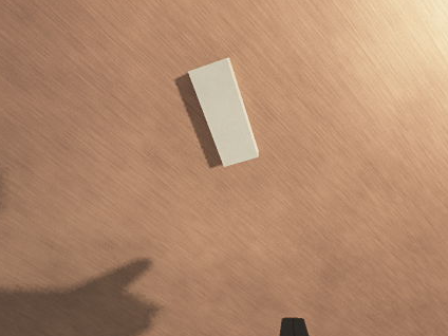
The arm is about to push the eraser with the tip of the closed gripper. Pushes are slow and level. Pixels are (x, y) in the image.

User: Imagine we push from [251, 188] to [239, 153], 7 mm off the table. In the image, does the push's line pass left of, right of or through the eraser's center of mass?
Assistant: Through it

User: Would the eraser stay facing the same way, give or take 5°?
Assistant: Yes.
